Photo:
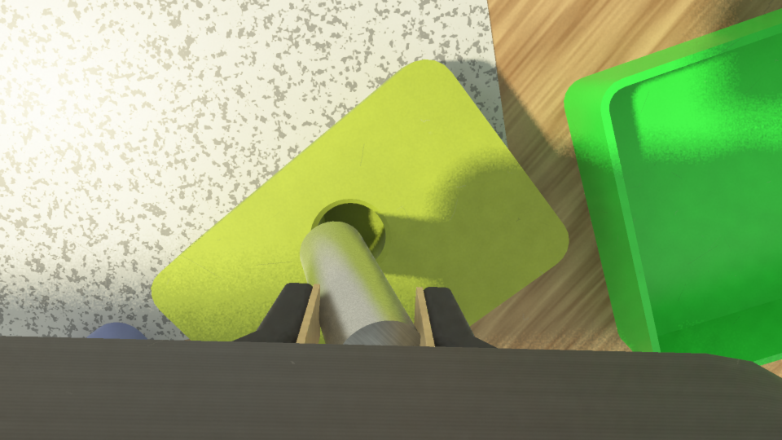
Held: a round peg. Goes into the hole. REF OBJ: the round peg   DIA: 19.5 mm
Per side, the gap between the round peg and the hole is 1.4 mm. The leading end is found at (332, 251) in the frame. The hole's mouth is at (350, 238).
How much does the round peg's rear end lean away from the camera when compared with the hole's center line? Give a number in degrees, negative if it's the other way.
+3
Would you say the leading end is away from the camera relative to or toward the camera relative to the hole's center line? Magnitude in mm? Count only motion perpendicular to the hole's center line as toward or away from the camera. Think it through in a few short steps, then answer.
Leading end at (332, 251), hole at (350, 238)
Gap along the axis ≈ 9.3 mm
Pushed straight in, it lands at (335, 241)
Its miss has a component of 6.4 px away from the camera
Scale that way ≈ 2.99 px/mm
Offset = 6.4 / 2.99 = 2.1 mm
Final answer: away, 2.1 mm
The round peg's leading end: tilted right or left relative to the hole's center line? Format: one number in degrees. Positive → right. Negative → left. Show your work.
Leading end at (332, 251)
30 mm back along its center line: (355, 303)
If it were straight, that would be at (321, 293)
The difference has a component of 35.4 px right
At about 4.11 px/mm, that's 35.4 / 4.11 = 8.6 mm
Its rear end leans asin(8.6 / 30) = 17° that way, so its leading end points left
Final answer: -17
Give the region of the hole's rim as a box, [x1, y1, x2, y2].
[315, 204, 385, 270]
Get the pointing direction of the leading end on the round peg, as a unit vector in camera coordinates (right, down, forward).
[-0.29, -0.37, 0.88]
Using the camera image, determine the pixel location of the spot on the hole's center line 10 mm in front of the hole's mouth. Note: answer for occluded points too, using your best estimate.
(349, 248)
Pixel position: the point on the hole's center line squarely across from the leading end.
(349, 248)
